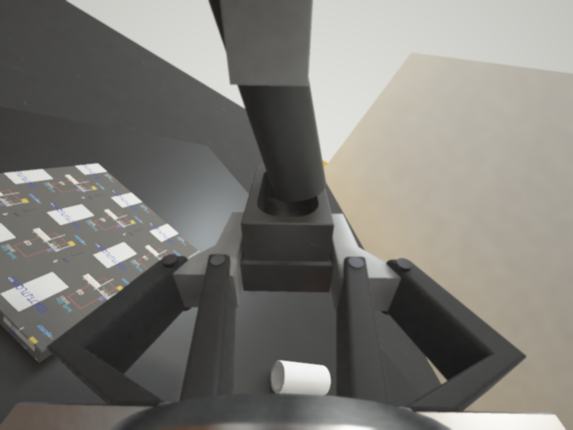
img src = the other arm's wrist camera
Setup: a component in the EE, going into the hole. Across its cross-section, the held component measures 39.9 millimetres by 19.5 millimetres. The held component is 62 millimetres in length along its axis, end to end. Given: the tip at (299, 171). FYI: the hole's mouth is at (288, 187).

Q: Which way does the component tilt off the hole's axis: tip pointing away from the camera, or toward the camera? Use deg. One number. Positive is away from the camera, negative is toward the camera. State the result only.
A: 8
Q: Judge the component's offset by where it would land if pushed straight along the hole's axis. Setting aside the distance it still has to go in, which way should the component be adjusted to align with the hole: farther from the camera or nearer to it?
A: Nearer
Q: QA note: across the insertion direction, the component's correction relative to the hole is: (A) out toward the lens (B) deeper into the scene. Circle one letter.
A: A
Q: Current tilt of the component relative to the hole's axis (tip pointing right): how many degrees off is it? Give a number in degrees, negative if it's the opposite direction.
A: 14
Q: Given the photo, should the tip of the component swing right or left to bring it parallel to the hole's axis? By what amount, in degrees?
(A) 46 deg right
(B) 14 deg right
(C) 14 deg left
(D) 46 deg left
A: C
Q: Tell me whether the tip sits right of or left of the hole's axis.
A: Right
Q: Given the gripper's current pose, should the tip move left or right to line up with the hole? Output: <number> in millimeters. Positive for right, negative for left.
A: -4
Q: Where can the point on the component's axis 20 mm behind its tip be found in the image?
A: (287, 123)
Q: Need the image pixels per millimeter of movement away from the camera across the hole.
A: 1.1
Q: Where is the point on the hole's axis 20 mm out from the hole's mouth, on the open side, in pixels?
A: (288, 137)
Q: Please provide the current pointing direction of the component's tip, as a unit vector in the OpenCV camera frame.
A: [0.24, 0.73, 0.64]
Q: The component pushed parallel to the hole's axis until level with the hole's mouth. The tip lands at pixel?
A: (298, 183)
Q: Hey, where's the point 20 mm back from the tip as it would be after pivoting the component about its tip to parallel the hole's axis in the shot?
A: (301, 119)
